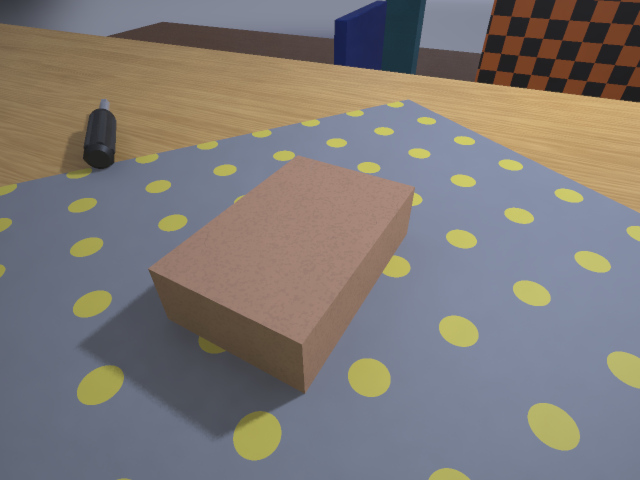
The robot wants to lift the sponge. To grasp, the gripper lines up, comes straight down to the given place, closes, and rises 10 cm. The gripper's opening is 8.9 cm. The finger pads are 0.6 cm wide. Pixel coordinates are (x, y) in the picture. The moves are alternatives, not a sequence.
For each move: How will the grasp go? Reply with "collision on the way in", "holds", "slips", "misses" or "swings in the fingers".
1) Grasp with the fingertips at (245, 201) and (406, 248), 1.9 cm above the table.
holds
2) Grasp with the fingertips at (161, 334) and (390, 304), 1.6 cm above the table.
slips
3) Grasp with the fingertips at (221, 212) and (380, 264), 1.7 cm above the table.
holds
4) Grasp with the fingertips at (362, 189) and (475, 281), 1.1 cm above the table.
slips
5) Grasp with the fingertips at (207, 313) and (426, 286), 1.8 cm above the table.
collision on the way in
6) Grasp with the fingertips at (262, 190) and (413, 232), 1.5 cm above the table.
holds
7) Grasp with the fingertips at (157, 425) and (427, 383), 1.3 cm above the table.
misses
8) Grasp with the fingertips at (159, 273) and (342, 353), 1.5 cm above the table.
holds
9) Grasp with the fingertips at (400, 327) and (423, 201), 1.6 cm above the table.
misses
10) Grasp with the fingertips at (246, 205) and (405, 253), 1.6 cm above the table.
holds
